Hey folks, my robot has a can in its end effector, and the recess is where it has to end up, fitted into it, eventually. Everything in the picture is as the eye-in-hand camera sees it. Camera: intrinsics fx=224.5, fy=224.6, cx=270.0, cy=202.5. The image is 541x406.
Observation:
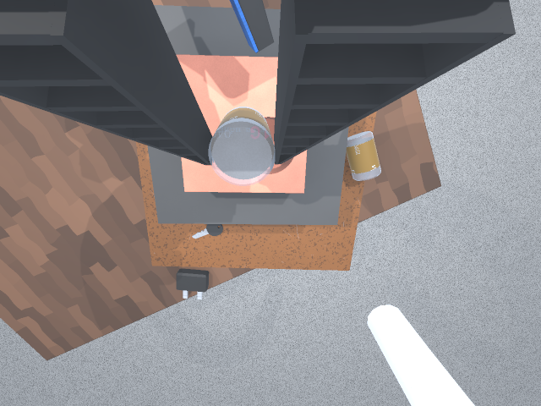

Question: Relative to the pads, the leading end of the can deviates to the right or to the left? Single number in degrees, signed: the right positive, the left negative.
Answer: -2.9
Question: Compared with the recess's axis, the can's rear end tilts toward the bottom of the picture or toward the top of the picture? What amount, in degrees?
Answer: down, 13.5°
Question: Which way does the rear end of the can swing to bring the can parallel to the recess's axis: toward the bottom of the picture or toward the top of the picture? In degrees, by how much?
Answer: up, 13.5°
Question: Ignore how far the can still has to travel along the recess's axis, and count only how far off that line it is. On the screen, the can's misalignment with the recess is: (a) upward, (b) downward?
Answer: (a) upward
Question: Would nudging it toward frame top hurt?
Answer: Yes
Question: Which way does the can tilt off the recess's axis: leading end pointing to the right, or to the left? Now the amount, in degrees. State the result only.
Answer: left, 3.1°
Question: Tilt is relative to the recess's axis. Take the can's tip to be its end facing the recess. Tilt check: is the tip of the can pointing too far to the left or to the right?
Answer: left
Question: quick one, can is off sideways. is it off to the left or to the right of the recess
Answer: to the left
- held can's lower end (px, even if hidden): (244, 132)
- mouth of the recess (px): (268, 146)
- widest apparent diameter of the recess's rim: 57 px
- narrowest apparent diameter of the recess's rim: 55 px
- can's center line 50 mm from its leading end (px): (242, 155)
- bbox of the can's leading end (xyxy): [223, 109, 265, 152]
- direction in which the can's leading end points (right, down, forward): [-0.07, -0.51, 0.86]
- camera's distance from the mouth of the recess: 17.8 cm
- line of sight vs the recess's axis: 3.3°
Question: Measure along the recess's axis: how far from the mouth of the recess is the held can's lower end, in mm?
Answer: Hard to tell from nearly end-on: roughly 1 to 19 mm. A side view would settle it.
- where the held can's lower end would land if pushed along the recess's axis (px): (246, 132)
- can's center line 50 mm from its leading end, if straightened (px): (236, 131)
